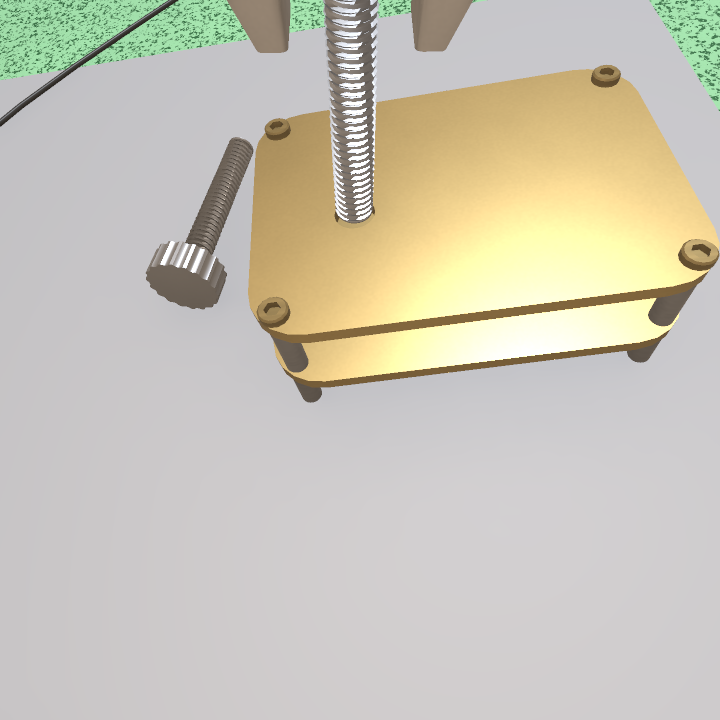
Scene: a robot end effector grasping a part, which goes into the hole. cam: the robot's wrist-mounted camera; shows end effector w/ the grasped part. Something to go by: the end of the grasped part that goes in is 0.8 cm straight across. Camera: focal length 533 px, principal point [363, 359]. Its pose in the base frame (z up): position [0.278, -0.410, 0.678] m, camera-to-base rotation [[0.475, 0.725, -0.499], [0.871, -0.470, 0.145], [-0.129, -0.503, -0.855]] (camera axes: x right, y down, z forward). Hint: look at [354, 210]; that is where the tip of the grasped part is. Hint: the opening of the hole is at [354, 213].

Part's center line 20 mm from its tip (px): [353, 131]
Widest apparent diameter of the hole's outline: 41 px
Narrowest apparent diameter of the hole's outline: 29 px
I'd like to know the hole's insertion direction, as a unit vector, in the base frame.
[0.00, 0.00, -1.00]
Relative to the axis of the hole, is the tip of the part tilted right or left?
Left
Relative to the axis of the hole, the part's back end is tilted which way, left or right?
Right
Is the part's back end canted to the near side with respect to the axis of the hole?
Yes
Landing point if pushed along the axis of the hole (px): [354, 212]
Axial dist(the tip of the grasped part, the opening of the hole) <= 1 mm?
Yes
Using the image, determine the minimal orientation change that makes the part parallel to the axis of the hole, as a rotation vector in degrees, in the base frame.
[5, -7, 0]
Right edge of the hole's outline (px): [374, 209]
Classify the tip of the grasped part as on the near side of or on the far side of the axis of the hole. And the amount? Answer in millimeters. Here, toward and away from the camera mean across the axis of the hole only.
0 mm
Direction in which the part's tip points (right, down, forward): [-0.01, 0.44, 0.90]
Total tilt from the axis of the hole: 9 degrees
